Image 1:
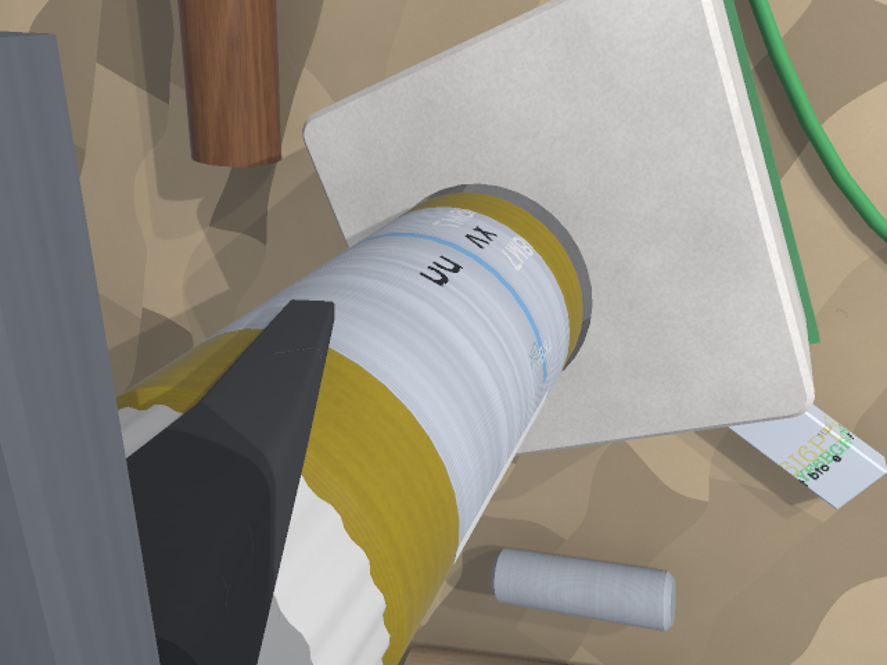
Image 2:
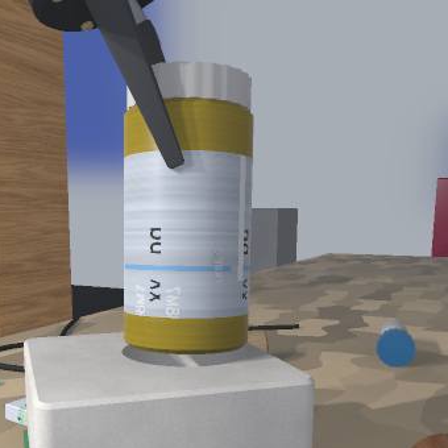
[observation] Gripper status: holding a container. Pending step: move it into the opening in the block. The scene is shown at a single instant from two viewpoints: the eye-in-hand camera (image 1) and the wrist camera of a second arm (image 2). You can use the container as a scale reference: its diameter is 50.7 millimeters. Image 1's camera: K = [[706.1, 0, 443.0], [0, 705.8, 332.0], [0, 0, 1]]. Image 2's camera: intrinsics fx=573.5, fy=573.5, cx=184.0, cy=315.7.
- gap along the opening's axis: 2.7 mm
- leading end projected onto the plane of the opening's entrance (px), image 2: [185, 350]
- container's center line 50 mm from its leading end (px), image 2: [187, 220]
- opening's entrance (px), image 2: [185, 349]

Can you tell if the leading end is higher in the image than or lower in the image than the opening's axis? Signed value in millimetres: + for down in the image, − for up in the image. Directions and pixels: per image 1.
-0.4
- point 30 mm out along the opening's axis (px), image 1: [430, 342]

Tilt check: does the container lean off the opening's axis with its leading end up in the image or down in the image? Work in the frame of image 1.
up

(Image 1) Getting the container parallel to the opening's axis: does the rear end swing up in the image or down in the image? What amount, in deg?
up, 3°
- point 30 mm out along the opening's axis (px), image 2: [186, 277]

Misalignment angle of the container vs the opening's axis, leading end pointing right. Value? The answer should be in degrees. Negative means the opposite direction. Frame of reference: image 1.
0
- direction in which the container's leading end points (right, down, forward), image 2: [-0.01, 0.99, 0.12]
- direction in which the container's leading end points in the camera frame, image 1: [0.40, -0.42, 0.82]
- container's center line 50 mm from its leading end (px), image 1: [376, 404]
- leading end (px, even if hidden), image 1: [477, 296]
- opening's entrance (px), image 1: [481, 294]
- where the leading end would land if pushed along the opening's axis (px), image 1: [481, 293]
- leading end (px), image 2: [185, 343]
